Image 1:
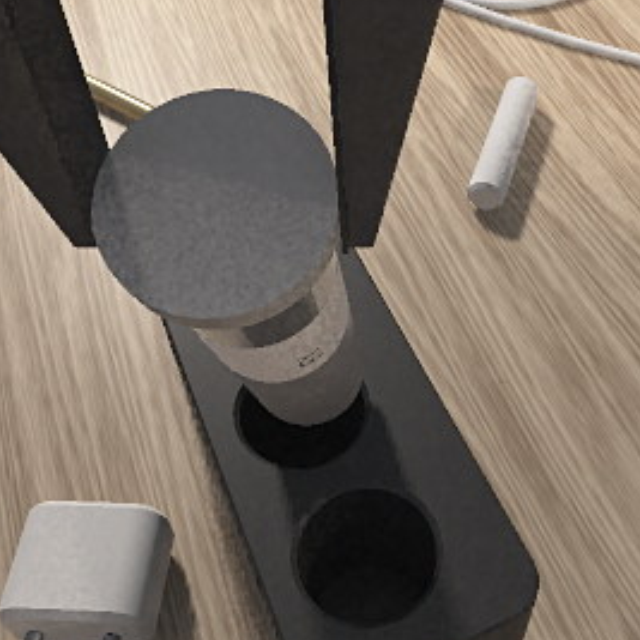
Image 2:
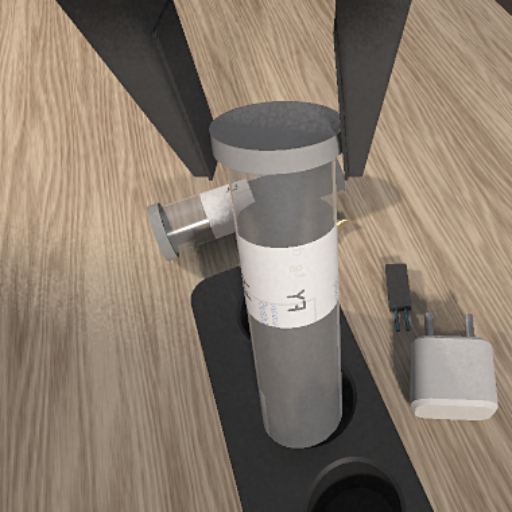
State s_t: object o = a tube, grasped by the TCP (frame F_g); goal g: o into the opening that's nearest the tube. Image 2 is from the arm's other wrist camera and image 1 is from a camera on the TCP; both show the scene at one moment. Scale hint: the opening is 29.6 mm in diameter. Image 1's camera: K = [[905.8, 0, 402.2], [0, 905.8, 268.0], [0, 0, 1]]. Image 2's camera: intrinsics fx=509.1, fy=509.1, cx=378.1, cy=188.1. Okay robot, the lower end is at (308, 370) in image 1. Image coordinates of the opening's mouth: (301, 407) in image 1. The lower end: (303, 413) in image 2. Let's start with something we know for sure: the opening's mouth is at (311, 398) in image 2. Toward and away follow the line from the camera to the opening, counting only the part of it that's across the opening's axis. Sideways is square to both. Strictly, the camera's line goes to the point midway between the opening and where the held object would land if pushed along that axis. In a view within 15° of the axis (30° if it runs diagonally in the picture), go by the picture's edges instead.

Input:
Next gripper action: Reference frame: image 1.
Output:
Swing the tube's rear end 5 degrees to the right and 21 degrees further from the camera, pivoting on its lower end. Shift the tube 2.8 mm to the left and 6.4 mm nearer to the camera. Then guide it straight in.
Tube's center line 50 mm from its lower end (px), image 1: (277, 312)
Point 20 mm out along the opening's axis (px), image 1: (294, 359)
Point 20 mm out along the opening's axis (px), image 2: (304, 377)
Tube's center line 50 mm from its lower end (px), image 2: (293, 297)
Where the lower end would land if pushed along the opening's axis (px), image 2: (305, 418)
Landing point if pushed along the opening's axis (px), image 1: (310, 382)

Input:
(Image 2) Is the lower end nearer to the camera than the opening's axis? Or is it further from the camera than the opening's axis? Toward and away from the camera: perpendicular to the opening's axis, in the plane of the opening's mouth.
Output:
Nearer

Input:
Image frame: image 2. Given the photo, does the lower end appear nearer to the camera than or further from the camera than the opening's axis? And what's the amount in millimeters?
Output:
Nearer, 5.6 mm
